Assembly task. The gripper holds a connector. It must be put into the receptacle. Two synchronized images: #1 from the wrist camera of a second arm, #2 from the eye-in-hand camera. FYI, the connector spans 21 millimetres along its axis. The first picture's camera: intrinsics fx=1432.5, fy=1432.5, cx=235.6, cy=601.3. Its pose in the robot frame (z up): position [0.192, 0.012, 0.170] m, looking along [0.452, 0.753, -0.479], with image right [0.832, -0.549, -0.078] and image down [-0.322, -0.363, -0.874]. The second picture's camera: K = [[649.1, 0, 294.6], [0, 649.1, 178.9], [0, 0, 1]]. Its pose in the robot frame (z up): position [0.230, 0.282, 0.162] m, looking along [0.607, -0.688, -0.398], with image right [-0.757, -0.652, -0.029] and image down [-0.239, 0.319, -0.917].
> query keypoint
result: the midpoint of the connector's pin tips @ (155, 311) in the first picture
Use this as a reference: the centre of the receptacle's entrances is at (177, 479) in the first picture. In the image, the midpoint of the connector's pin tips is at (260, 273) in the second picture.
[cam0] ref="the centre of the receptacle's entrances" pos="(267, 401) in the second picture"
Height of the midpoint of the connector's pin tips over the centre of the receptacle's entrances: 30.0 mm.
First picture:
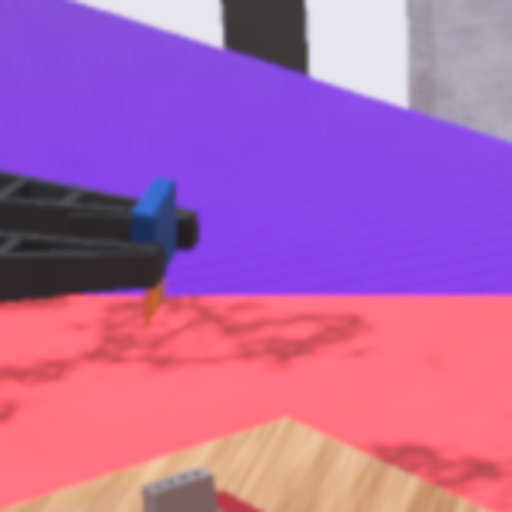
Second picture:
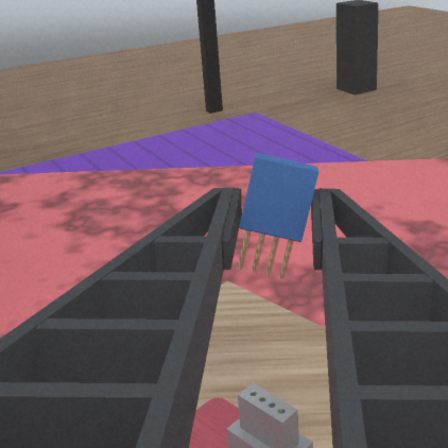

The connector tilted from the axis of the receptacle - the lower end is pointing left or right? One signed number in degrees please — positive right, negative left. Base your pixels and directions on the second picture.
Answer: -16

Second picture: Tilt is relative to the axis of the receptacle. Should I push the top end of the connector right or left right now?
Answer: Left

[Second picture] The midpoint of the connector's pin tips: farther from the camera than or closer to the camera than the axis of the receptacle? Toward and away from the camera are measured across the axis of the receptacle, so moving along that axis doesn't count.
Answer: closer

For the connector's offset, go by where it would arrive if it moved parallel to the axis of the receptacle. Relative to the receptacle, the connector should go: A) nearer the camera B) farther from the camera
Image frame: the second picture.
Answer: B

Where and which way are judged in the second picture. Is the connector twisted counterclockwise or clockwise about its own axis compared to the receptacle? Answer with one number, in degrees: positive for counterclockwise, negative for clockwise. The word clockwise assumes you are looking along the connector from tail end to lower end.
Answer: 41

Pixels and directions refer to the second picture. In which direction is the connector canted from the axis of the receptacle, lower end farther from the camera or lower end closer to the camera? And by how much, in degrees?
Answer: closer, 10 degrees

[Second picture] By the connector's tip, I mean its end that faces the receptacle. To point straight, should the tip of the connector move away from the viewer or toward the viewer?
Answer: away
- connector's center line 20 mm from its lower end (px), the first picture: (154, 200)
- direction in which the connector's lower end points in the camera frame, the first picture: [-0.03, 0.69, 0.72]
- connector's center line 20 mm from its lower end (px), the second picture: (286, 166)
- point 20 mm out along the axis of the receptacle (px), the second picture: (262, 317)
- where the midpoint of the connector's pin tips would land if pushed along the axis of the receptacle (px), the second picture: (268, 404)
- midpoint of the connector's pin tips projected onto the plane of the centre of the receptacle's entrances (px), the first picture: (173, 480)

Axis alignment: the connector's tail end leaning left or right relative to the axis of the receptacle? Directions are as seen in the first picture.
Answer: right

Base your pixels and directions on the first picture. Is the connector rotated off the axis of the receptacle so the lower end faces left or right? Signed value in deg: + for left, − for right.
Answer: 5
